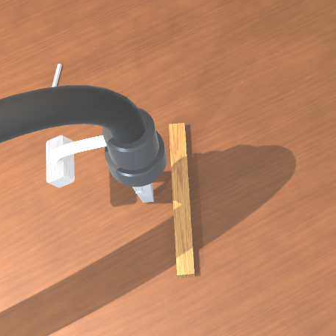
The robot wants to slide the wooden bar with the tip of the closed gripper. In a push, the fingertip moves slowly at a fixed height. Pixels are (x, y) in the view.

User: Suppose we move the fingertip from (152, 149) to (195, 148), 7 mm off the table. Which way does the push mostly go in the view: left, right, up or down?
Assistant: right

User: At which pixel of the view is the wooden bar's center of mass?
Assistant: (181, 197)

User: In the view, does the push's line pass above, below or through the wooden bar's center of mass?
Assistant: Above it

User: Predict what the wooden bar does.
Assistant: It slides, and turns clockwise by about 20° (seen from above).
